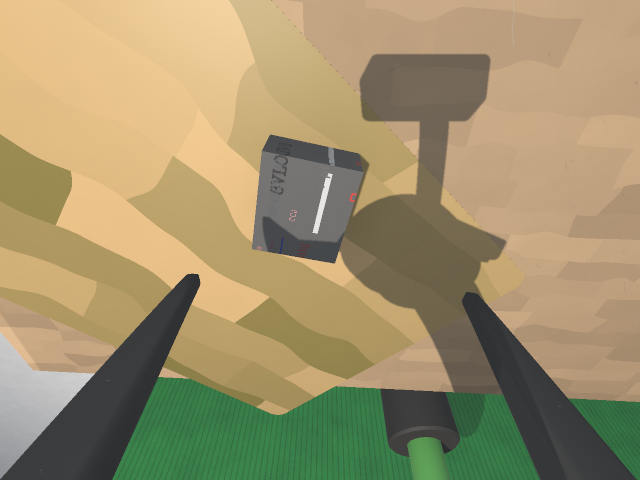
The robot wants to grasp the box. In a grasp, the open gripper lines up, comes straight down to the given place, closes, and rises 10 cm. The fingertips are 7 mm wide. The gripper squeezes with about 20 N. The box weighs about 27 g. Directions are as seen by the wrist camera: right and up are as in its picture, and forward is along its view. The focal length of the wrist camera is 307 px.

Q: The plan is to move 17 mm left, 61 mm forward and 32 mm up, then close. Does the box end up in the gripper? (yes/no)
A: no

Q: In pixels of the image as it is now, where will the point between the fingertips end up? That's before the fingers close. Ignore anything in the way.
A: (300, 218)
